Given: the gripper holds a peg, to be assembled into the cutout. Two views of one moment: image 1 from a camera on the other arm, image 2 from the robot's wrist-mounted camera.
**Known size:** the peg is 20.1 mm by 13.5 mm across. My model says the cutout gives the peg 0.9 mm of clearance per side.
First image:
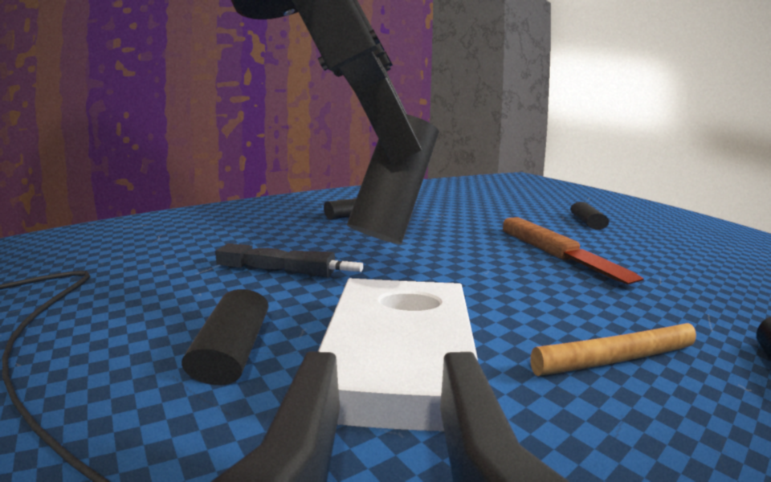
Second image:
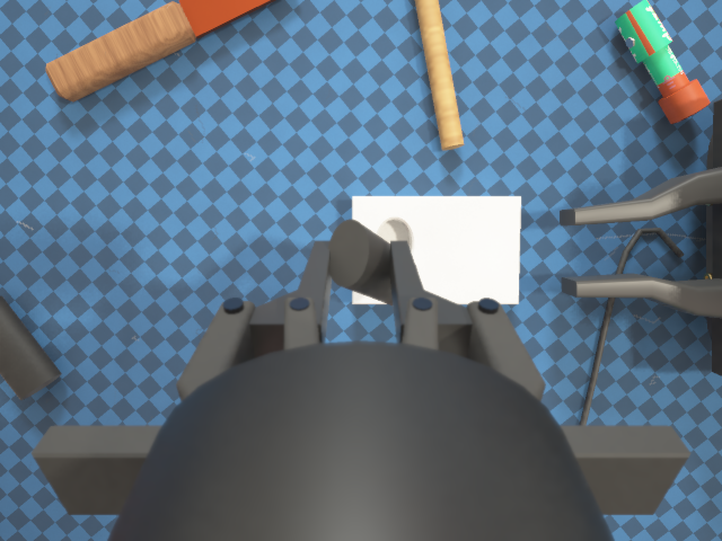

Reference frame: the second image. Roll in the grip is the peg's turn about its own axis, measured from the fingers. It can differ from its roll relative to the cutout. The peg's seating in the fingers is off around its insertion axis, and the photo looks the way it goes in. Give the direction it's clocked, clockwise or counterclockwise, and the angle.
clockwise, 4°

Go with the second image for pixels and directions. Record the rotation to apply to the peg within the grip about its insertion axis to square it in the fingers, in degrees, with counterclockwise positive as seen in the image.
+4°

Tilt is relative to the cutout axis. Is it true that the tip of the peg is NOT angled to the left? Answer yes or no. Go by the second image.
yes

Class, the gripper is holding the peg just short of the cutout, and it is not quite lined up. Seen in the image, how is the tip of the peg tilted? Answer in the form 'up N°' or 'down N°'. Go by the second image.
down 16°

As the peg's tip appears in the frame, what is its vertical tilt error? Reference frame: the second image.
Tip tilted down

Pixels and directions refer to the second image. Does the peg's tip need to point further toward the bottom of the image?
No

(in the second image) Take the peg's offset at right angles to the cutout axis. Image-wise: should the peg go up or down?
Up

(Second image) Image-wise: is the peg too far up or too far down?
Too far down

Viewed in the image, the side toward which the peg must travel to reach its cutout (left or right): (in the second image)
Left

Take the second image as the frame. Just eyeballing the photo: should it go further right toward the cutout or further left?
It should go further left.

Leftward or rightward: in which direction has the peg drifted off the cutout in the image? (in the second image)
Rightward
